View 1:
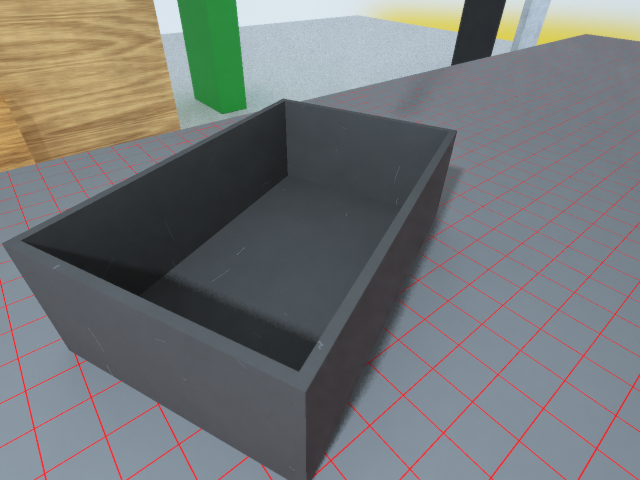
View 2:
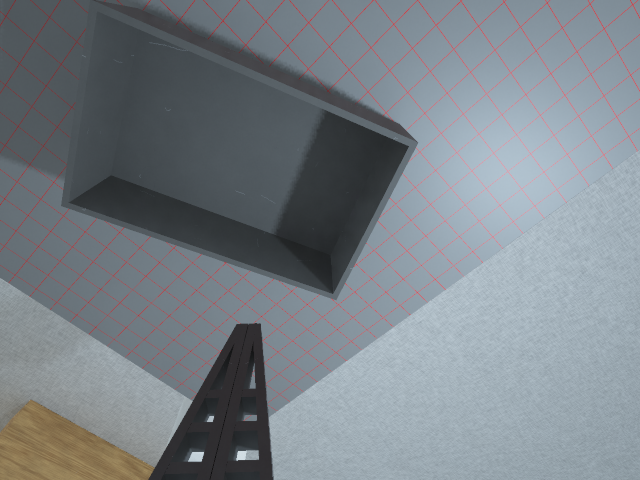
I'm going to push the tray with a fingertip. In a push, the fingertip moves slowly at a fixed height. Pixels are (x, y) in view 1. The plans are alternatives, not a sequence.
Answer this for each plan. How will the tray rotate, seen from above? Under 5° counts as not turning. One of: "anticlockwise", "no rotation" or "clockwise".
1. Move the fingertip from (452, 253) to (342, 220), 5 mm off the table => anticlockwise
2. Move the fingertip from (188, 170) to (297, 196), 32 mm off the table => clockwise
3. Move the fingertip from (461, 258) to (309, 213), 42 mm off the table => no rotation
